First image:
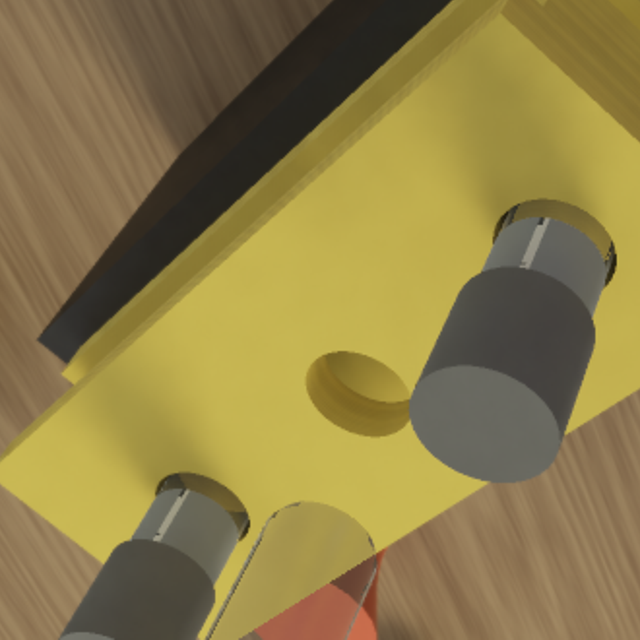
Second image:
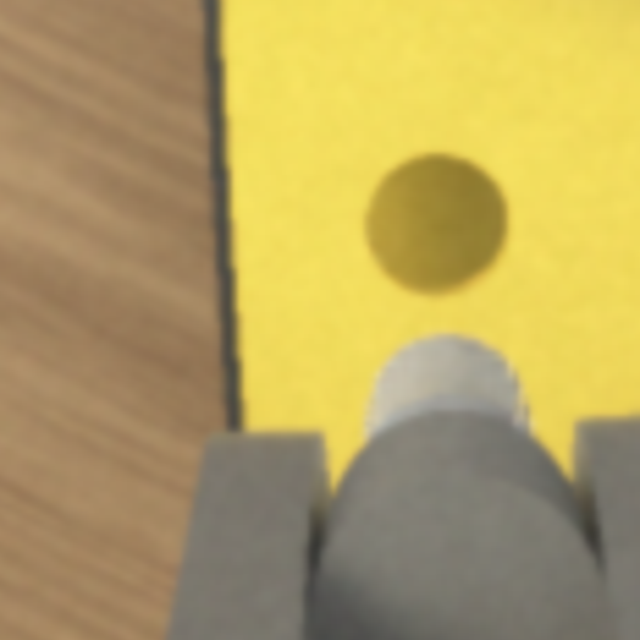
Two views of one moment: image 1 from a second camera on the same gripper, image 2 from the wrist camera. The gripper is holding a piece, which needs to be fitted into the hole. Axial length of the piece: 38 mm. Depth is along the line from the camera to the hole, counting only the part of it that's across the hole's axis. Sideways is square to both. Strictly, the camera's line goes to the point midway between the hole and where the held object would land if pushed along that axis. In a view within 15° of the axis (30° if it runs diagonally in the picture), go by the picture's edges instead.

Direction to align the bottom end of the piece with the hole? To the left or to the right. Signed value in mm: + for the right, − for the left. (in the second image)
0
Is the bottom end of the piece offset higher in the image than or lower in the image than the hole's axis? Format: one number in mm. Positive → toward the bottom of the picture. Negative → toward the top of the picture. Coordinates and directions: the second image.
+9
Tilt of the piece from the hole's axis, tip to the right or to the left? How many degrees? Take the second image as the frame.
0°
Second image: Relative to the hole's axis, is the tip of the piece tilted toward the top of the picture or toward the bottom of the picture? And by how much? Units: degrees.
0°
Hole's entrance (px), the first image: (358, 394)
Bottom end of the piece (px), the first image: (324, 540)
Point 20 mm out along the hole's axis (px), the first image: (278, 554)
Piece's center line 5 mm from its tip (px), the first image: (301, 588)
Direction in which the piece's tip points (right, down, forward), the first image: [0.28, -0.56, 0.78]
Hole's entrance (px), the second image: (437, 225)
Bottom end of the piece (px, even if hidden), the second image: (447, 407)
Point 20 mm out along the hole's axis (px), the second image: (439, 260)
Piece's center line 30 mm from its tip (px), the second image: (455, 555)
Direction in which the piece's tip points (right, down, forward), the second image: [-0.03, -0.01, 1.00]
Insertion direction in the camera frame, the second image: [-0.03, 0.00, 1.00]
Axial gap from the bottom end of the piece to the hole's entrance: 23 mm
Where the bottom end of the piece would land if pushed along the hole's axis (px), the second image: (444, 342)
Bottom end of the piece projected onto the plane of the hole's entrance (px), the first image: (413, 353)
